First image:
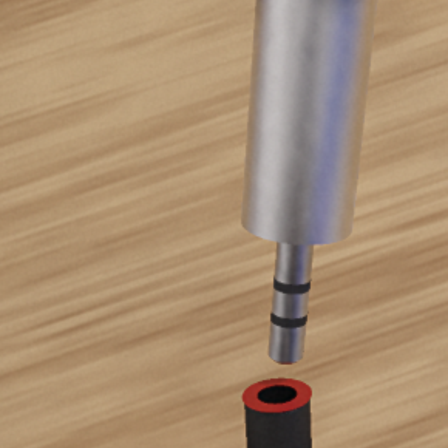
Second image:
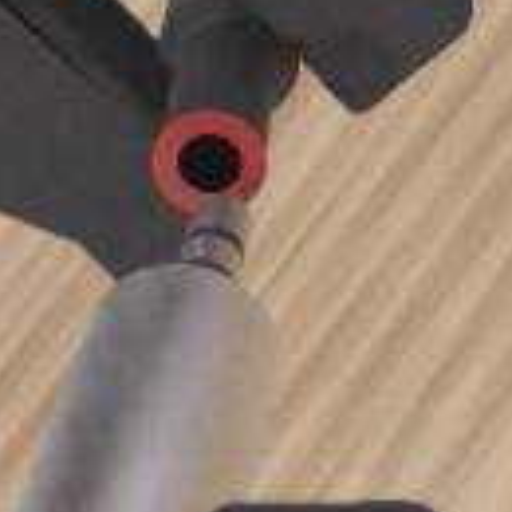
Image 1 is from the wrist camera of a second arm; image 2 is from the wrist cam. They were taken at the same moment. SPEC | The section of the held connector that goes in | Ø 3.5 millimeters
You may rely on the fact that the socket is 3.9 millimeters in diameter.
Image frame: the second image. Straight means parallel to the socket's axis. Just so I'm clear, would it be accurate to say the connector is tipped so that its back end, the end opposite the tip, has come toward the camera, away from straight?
No
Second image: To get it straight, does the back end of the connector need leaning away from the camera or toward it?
Toward the camera
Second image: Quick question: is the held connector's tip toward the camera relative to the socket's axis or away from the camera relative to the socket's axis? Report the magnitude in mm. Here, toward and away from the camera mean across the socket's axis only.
away, 2 mm
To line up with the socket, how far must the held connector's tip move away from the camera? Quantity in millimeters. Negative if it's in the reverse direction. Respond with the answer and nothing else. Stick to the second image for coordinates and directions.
-2
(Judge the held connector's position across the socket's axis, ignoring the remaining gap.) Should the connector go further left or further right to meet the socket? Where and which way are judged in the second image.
left
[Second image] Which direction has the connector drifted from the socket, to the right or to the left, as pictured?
It has drifted to the right.
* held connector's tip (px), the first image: (285, 358)
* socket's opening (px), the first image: (277, 394)
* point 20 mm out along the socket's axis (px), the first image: (268, 196)
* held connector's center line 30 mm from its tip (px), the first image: (312, 53)
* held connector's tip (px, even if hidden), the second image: (225, 215)
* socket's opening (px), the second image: (210, 163)
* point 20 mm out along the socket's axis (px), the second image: (181, 329)
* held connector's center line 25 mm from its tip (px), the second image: (144, 475)
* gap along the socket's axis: 3 mm
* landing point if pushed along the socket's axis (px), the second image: (228, 194)
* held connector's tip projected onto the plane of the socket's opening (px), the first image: (286, 384)
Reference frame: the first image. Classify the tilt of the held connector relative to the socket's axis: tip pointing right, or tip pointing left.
left
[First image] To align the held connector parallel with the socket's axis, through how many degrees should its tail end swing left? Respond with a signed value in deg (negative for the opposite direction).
+6
